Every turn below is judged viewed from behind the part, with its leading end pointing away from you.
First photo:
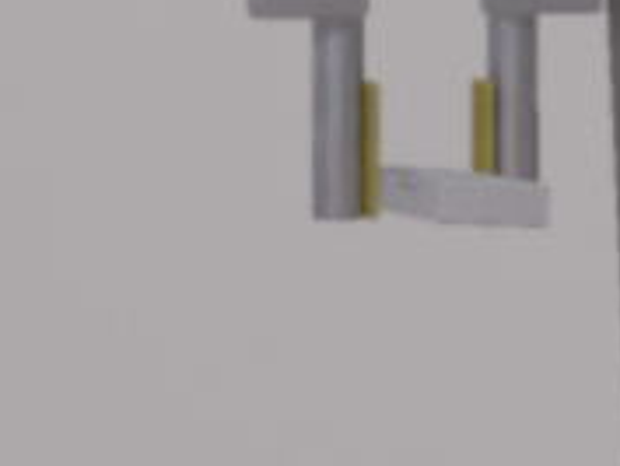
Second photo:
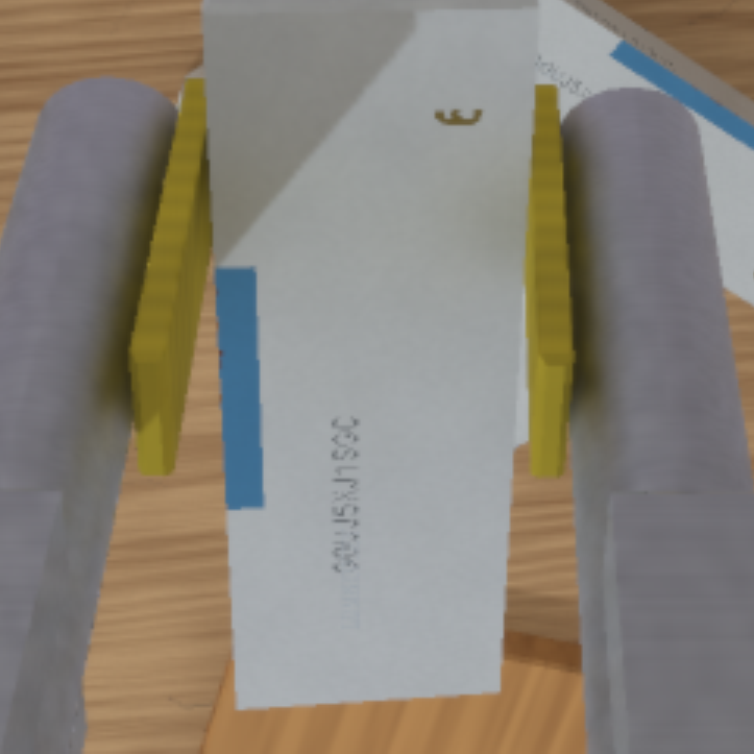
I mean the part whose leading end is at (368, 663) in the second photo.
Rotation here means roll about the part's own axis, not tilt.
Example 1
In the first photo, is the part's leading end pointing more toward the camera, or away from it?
Toward
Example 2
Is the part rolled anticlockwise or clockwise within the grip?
Anticlockwise
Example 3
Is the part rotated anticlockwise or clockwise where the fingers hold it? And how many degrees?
4 deg anticlockwise
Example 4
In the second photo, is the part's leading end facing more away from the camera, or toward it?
Away
